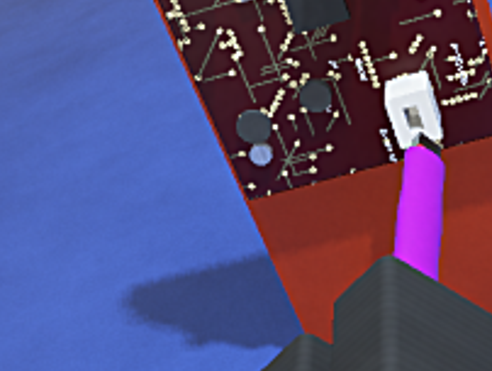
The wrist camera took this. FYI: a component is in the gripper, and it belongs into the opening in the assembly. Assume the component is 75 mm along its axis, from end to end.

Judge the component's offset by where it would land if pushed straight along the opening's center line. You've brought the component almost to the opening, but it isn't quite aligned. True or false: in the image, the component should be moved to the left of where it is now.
True

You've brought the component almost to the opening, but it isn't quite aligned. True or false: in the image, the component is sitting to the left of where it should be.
False

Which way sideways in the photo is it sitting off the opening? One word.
right

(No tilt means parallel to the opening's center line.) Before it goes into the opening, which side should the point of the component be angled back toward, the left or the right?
It should be angled back toward the left.

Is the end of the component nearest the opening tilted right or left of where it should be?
right

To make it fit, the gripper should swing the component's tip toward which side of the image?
Left

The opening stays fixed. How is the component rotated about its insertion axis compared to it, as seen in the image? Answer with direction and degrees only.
counterclockwise 34 degrees

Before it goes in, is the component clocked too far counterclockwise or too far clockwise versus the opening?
counterclockwise

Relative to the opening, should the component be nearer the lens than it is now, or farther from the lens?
Farther

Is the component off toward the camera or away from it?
toward
